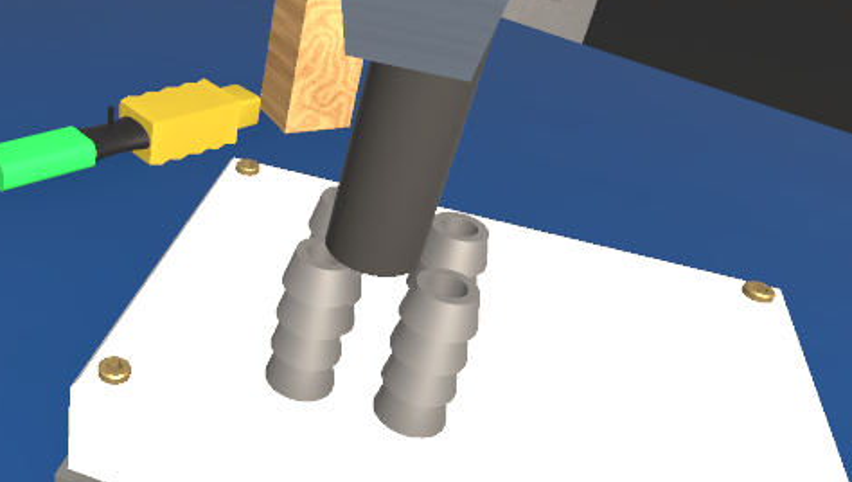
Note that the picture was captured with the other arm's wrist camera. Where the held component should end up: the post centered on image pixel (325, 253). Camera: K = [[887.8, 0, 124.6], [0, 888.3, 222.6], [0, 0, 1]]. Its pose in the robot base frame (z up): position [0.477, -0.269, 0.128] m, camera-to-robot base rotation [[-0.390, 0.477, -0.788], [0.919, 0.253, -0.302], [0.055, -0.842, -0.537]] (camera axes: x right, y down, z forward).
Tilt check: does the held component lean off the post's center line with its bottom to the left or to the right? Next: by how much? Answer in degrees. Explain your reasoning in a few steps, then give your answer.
Bottom at (371, 249)
20 mm back along its center line: (404, 135)
If it were straight, that would be at (400, 134)
The difference has a component of 4.5 px to the right
At about 7.26 px/mm, that's 4.5 / 7.26 = 0.6 mm
Its top leans asin(0.6 / 20) = 2° that way, so its bottom points to the left
=> 2 degrees left
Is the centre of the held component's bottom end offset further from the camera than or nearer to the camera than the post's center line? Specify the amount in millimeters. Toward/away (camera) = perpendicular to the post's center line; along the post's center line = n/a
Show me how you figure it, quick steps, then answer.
Bottom at (371, 249), post at (325, 253)
Gap along the axis ≈ 0.4 mm
Pushed straight on, it lands at (371, 251)
Its miss has a component of 11.3 px further from the camera
Scale that way ≈ 3.45 px/mm
Offset = 11.3 / 3.45 = 3.3 mm
=> 3.3 mm further
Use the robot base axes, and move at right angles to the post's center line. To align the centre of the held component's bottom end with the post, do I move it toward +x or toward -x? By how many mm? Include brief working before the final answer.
Move to the right ≈ -6.6 mm, along [-0.07, 1.00, 0.00]
Move further from the camera ≈ -3.3 mm, along [-1.00, -0.07, 0.00]
x: -6.6 × -0.07 + -3.3 × -1.0 = 3.8 mm
=> 3.8 mm +x
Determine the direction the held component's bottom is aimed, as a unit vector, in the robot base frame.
[0.00, -0.03, -1.00]
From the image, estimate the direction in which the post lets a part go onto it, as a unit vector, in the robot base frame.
[0.00, 0.00, -1.00]
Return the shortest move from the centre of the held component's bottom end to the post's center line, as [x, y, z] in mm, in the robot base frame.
[3.7, -6.3, 0.0]
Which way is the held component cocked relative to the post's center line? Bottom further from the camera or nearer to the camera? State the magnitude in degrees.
0 degrees
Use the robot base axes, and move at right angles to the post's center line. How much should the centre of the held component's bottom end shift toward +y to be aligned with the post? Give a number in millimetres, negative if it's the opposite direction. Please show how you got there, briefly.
Move to the right ≈ -6.6 mm, along [-0.07, 1.00, 0.00]
Move further from the camera ≈ -3.3 mm, along [-1.00, -0.07, 0.00]
y: -6.6 × 1.0 + -3.3 × -0.07 = -6.4 mm
=> -6.4
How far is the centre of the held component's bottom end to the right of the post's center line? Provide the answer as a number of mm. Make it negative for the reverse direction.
6.6
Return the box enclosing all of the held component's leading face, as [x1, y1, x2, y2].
[324, 224, 419, 278]
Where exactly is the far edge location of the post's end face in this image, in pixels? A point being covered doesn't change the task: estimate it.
(329, 238)
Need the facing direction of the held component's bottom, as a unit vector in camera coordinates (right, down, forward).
[-0.08, 0.83, 0.55]
